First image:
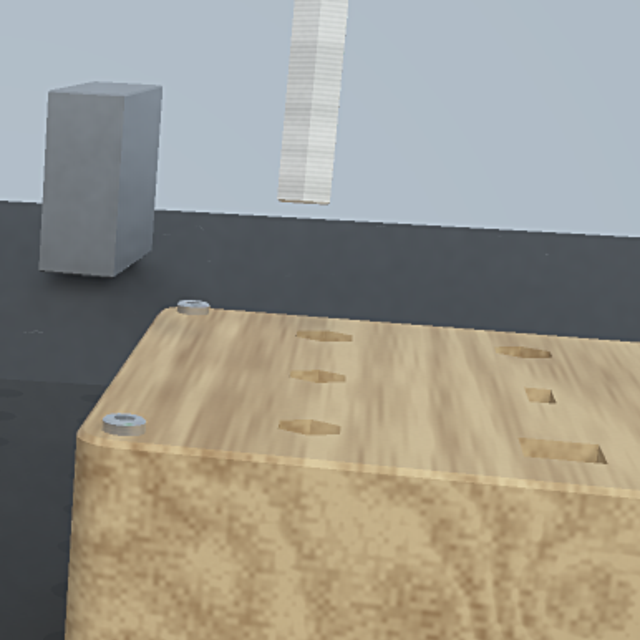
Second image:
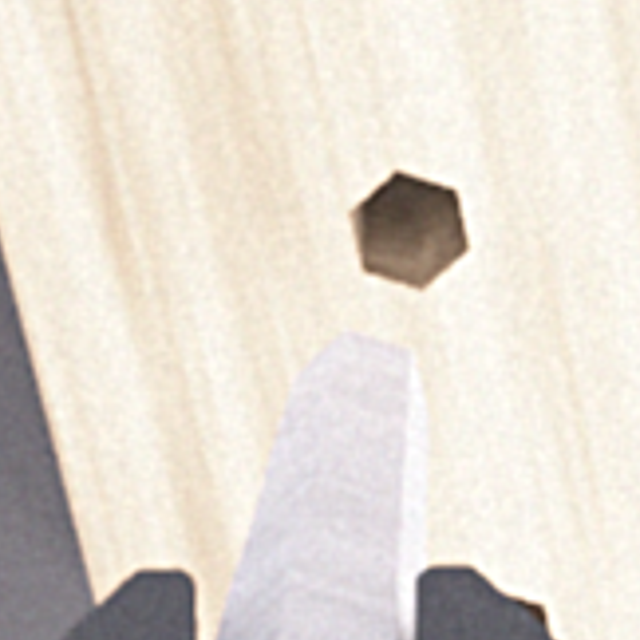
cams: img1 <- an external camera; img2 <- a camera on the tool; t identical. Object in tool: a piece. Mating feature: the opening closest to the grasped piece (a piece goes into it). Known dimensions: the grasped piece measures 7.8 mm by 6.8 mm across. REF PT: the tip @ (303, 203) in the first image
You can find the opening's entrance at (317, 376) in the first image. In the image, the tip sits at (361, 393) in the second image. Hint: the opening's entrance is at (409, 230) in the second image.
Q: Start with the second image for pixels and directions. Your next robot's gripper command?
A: Tilt the piece's tail end 7 deg away from the camera, pivoting on its tip. Shift the piece 0.0034 m right and 0.0034 m towards the camera. Then push it straight in.
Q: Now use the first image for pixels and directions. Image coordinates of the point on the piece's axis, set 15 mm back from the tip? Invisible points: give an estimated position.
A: (313, 87)
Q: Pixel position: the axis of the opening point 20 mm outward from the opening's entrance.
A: (331, 229)
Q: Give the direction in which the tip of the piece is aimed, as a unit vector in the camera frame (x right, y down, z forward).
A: [-0.07, 0.99, 0.13]
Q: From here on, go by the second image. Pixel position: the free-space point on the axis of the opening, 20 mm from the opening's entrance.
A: (417, 316)
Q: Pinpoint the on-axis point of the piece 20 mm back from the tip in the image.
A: (349, 470)
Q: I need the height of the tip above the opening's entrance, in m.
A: 0.0236
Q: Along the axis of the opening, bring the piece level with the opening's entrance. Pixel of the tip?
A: (360, 282)
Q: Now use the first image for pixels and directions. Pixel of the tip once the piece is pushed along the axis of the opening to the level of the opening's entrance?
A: (287, 377)
